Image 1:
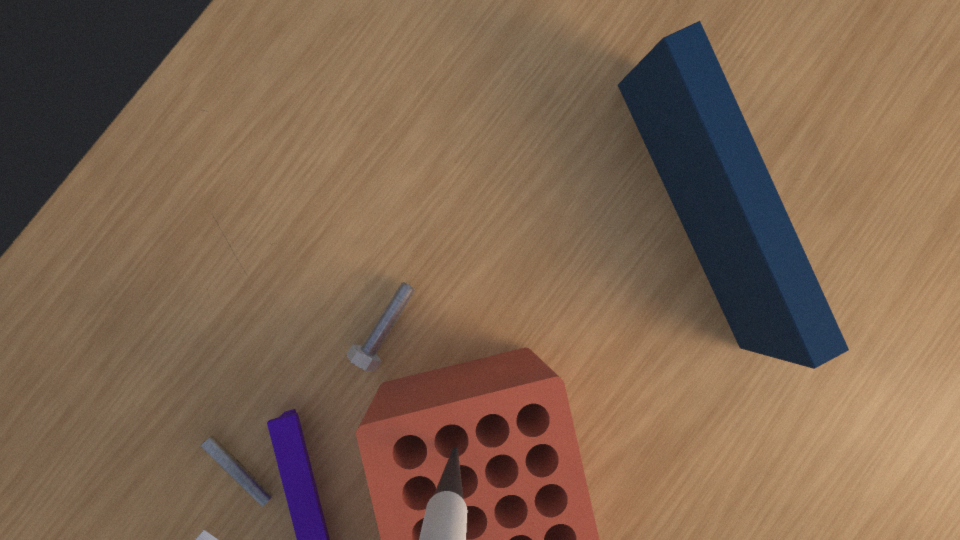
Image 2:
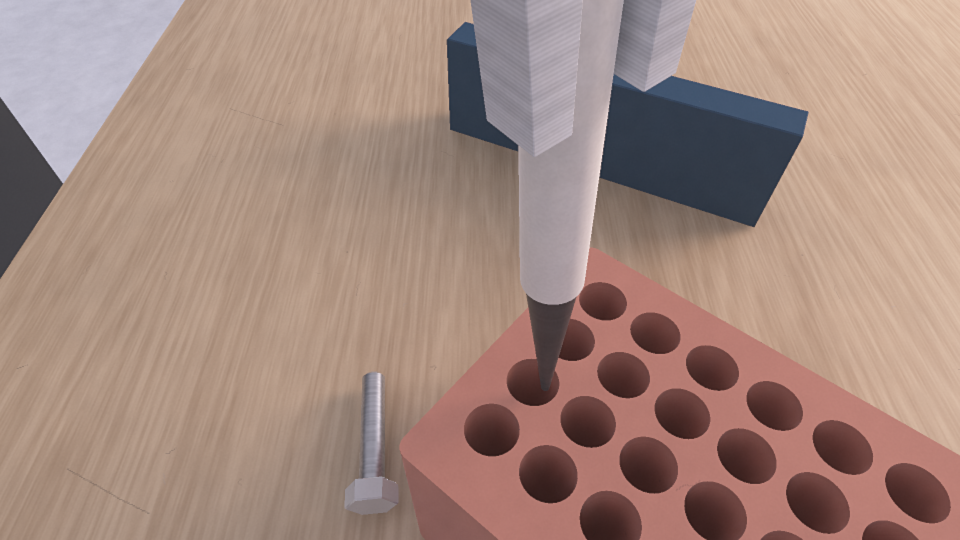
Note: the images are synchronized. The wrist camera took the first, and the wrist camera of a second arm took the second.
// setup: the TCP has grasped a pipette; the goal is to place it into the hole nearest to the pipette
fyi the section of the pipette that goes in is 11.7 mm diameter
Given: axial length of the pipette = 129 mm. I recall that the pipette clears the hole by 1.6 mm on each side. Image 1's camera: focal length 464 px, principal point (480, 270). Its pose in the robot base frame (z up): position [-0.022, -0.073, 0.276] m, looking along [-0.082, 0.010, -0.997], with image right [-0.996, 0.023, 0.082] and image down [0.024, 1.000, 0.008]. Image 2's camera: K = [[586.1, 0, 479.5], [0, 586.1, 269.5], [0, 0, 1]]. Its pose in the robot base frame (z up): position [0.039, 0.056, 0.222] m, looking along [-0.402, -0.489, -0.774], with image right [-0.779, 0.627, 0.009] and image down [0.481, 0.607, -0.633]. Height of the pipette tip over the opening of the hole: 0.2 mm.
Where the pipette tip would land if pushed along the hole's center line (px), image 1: (455, 449)
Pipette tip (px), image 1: (455, 449)

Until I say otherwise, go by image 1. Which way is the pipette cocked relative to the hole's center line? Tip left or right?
Right

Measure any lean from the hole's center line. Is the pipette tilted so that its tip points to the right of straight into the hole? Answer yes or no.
yes

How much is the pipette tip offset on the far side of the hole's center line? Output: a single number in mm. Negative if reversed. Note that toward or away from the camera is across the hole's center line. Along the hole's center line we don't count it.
3.6

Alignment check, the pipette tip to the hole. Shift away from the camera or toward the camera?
Toward
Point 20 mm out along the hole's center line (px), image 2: (539, 343)
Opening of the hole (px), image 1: (451, 441)
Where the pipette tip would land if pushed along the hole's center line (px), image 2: (545, 387)
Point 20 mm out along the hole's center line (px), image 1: (452, 460)

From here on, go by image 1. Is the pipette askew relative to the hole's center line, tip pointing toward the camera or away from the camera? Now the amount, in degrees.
Away, 1 deg
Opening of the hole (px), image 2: (532, 381)
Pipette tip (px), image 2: (545, 387)
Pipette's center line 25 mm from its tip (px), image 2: (548, 342)
